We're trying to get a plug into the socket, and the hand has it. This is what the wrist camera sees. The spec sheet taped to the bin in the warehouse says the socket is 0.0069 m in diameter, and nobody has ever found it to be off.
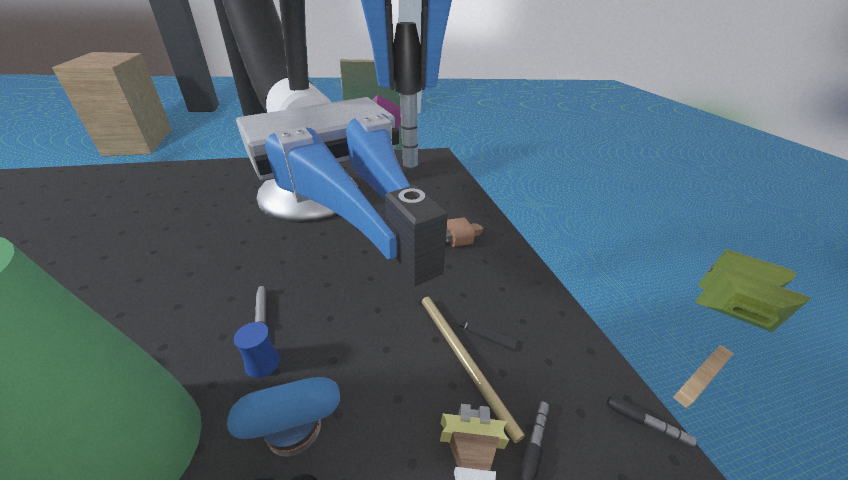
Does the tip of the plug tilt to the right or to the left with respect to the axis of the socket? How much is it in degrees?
1° right
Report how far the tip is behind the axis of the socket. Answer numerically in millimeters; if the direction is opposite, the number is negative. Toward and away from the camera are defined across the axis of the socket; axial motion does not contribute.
5.8
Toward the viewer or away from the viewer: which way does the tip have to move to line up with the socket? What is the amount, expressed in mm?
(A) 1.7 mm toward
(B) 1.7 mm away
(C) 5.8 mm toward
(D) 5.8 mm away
C
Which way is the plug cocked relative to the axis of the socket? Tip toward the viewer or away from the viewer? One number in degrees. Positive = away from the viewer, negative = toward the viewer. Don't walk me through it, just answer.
0
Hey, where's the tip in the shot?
(410, 165)
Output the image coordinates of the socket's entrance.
(411, 195)
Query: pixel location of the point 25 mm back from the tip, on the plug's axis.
(408, 104)
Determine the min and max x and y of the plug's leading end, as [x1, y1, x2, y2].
[405, 163, 415, 168]
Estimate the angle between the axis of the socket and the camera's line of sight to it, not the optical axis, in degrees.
58
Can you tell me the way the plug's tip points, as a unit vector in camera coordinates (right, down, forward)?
[0.00, 0.77, 0.63]
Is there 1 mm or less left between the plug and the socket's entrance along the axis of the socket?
no
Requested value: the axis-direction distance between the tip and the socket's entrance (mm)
10.9
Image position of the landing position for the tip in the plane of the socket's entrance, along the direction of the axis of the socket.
(410, 188)
